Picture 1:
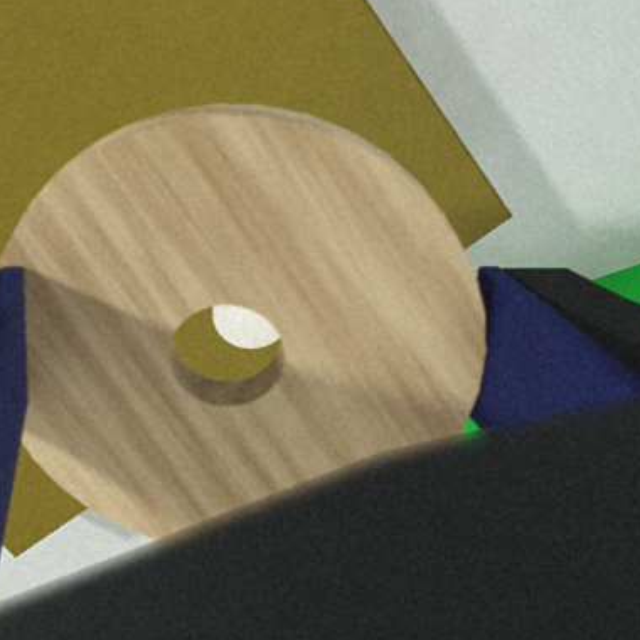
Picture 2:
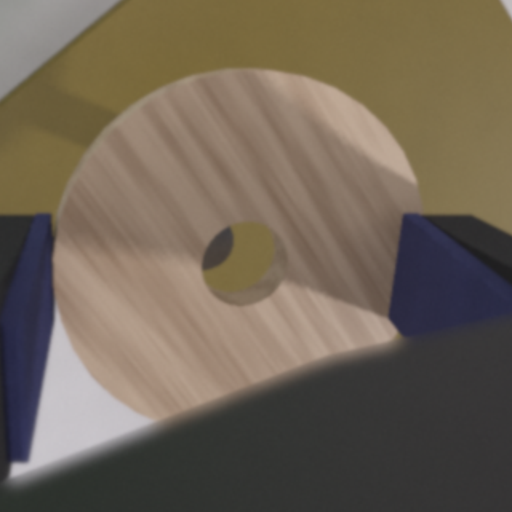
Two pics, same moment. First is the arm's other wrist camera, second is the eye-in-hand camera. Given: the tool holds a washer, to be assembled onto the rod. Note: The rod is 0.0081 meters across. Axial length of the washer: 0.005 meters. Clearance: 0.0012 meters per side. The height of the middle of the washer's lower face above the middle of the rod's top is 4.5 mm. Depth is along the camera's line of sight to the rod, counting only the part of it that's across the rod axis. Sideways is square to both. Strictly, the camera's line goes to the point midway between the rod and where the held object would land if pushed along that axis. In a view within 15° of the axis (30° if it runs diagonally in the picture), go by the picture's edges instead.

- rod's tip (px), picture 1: (252,311)
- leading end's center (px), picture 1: (226,333)
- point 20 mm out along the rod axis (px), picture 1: (292,408)
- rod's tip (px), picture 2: (202,241)
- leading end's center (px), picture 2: (233,252)
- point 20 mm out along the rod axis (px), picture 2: (226,314)
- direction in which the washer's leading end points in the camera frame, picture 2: [-0.13, -0.24, 0.96]
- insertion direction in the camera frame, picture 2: [0.00, -0.32, 0.95]
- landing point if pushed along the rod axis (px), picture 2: (227,238)
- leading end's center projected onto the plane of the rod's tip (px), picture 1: (220,315)
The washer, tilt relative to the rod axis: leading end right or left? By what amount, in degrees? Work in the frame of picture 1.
8.6° right
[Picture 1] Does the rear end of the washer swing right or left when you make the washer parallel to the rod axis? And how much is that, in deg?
8.6° right
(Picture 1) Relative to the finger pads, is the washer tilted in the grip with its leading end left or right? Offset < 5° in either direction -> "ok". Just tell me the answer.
right
